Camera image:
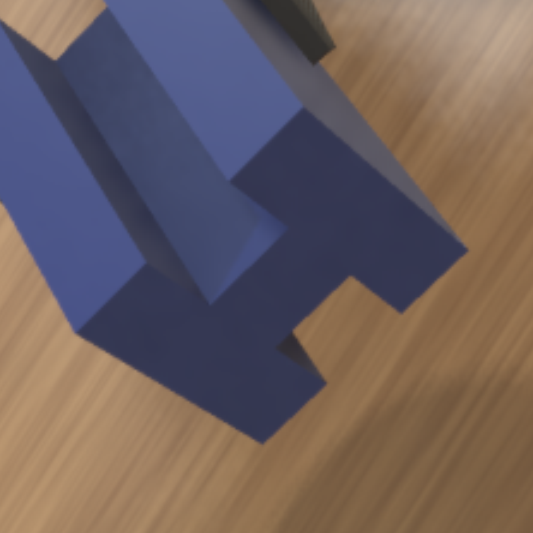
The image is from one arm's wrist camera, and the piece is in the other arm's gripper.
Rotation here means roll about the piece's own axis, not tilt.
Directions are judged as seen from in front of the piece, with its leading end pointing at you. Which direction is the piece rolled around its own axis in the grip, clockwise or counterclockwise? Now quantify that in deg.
counterclockwise, 7°

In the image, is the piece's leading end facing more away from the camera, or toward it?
toward
